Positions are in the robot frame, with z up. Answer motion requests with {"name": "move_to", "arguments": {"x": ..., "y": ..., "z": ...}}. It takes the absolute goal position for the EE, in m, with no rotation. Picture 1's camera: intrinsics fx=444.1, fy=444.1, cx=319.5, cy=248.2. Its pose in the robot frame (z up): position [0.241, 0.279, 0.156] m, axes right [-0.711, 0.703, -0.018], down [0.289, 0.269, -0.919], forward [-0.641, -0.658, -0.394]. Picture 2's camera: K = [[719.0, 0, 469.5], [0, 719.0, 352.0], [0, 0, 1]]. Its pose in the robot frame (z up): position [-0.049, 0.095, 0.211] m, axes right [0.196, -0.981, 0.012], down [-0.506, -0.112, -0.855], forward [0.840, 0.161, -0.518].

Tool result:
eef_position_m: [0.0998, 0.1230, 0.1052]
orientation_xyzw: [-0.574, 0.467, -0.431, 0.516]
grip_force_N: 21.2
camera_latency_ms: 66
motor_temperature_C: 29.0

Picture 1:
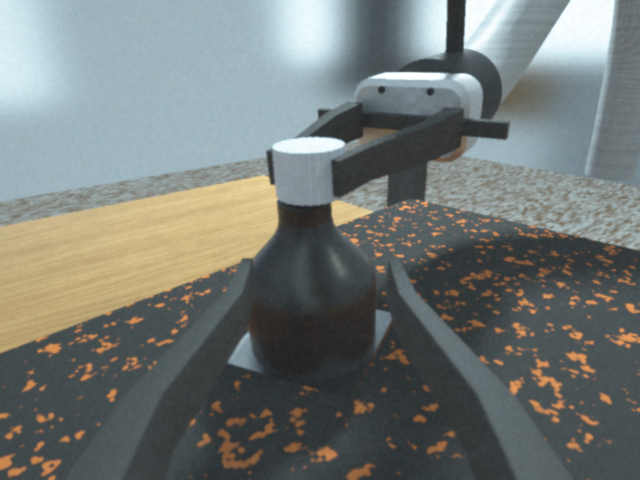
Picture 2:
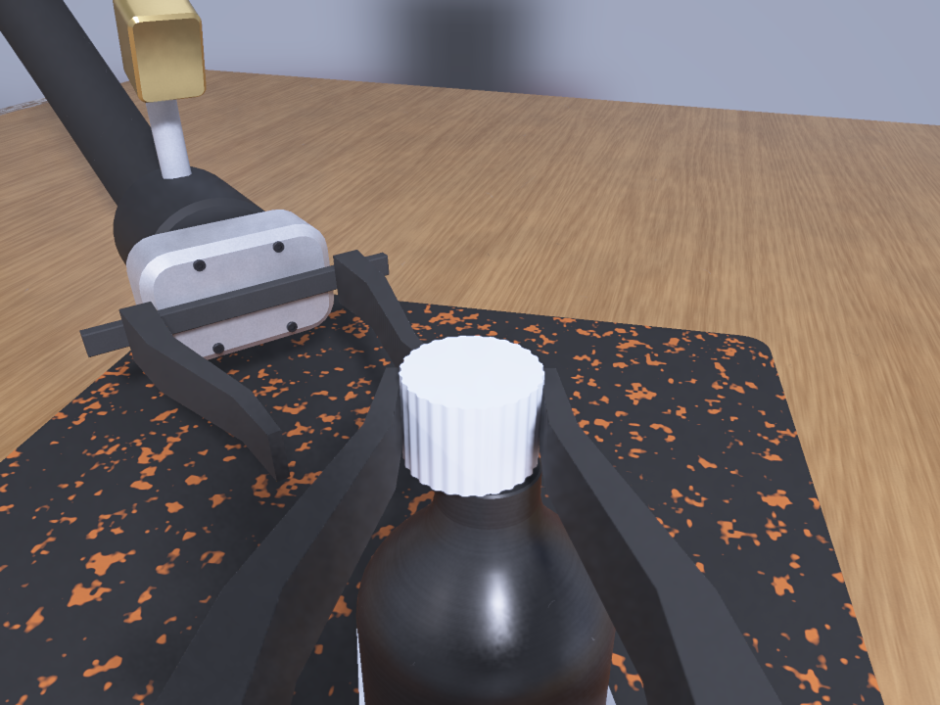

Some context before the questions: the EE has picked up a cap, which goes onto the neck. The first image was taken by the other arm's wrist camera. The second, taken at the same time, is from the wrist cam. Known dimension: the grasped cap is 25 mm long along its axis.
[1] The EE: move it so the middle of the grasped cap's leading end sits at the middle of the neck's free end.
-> {"name": "move_to", "arguments": {"x": 0.1005, "y": 0.1186, "z": 0.1018}}
